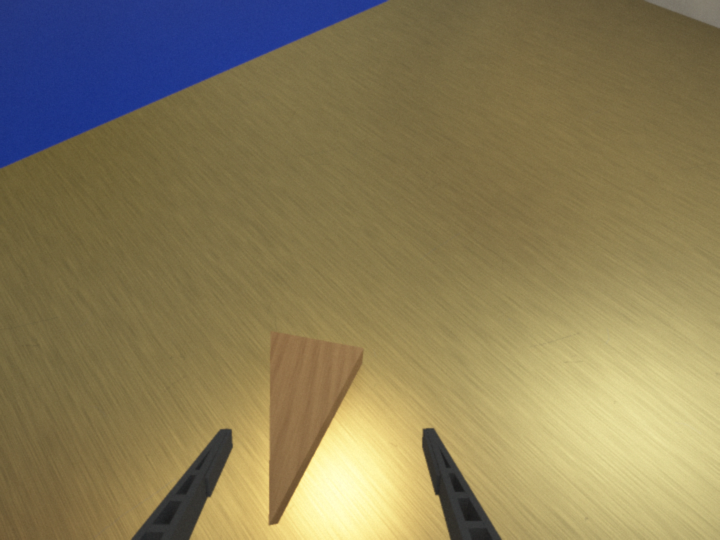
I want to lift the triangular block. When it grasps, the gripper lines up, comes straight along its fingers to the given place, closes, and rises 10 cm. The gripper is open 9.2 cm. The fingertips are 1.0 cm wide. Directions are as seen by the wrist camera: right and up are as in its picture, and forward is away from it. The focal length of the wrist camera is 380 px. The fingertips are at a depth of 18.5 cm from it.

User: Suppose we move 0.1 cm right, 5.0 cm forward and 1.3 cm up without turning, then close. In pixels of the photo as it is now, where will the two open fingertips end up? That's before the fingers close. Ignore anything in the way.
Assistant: [261, 381] and [410, 381]

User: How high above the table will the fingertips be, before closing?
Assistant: 1.9 cm

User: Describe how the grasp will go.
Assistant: It's held firmly, and lifts cleanly.
